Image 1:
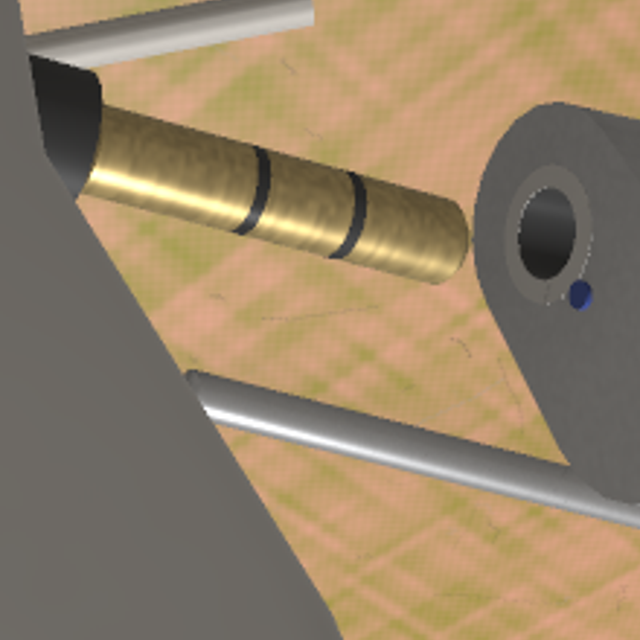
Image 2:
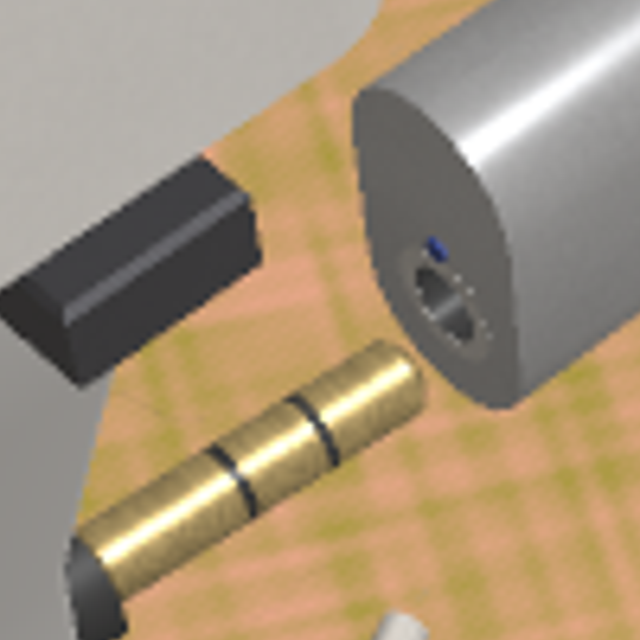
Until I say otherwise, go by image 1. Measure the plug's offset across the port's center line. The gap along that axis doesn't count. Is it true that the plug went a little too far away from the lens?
Yes
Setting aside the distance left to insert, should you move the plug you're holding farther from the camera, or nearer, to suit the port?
Nearer
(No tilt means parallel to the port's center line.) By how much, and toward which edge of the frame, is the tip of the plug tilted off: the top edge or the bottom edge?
3° toward the bottom edge
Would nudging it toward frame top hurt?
No
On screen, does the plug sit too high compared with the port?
No
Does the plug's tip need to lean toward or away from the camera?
It needs to lean toward the camera.
